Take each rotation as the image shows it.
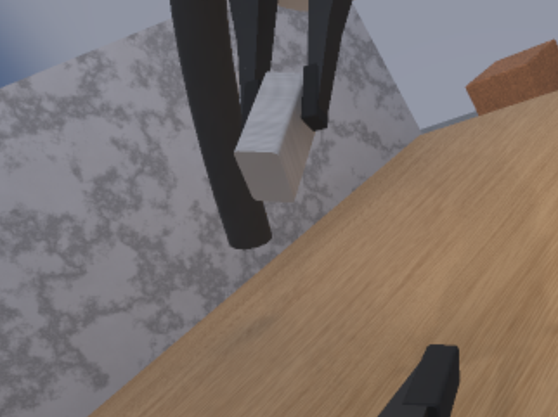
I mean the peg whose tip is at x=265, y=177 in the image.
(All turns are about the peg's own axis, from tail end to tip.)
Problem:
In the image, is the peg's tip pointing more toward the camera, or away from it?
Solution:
Toward
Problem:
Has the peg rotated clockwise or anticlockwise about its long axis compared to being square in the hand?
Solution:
Clockwise
